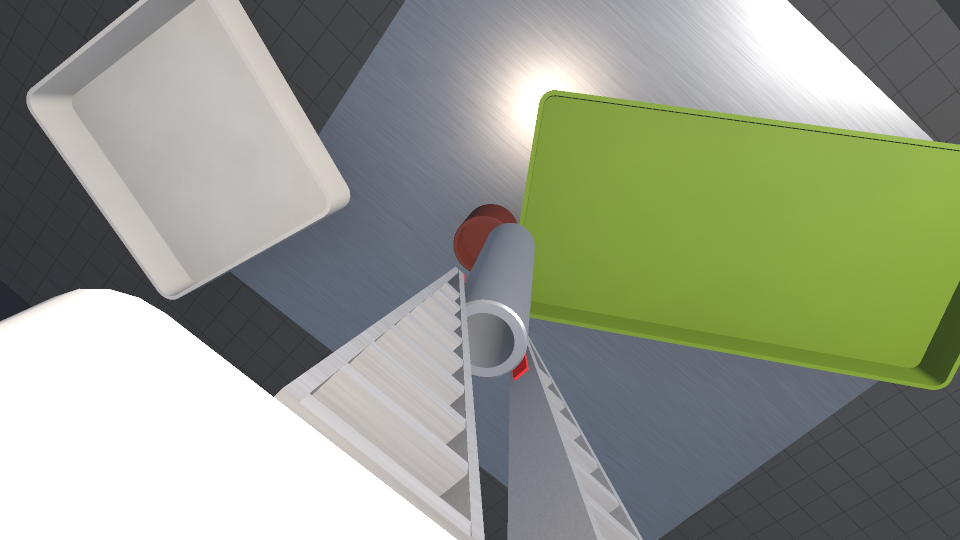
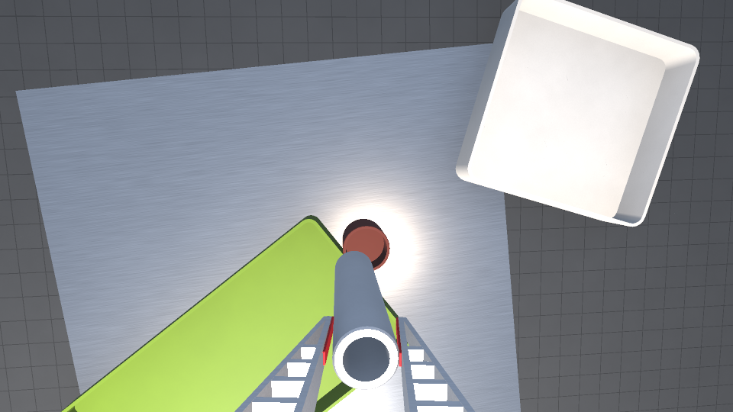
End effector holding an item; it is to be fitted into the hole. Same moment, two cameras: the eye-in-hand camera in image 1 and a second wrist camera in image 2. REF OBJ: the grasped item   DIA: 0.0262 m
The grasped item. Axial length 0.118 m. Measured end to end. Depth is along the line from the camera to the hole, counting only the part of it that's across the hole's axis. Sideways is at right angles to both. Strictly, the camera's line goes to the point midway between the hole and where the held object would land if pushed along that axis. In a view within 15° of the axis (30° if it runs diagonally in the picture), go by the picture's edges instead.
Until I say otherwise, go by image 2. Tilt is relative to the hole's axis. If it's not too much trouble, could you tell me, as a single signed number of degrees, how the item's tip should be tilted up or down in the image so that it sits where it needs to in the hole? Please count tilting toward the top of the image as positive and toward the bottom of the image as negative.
-2°

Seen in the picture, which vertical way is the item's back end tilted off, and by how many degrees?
Down, 2°

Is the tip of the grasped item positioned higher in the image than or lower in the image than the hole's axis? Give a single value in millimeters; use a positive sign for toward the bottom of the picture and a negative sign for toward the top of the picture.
12.6

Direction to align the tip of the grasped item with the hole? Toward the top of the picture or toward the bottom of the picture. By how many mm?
Up, 12.6 mm

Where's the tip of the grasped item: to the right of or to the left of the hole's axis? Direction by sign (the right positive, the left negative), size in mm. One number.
-9.4

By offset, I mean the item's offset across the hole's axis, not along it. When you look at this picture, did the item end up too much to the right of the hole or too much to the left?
left

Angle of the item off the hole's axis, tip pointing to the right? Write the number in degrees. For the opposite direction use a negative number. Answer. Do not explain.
0

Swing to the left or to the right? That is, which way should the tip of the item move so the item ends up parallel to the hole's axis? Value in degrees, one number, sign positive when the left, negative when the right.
0

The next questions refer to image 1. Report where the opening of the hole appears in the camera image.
[483, 246]

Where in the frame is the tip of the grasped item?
[510, 246]

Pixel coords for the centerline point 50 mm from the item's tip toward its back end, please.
[502, 274]

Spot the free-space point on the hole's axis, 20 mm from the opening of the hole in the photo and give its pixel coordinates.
[477, 256]

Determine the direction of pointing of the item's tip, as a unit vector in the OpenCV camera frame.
[0.13, -0.29, 0.95]

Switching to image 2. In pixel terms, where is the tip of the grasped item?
[353, 269]

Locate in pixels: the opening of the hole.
[366, 249]

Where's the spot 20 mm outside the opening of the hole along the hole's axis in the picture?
[368, 255]

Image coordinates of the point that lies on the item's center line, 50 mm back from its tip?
[357, 295]

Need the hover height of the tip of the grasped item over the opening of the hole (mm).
6.9 mm

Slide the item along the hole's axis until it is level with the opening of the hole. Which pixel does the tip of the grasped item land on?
[353, 266]

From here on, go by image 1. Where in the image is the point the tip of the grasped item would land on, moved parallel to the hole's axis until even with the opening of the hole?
[511, 243]

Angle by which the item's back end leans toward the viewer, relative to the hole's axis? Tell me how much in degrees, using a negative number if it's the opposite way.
1

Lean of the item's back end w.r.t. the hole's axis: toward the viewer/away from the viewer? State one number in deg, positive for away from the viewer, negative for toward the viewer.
-1
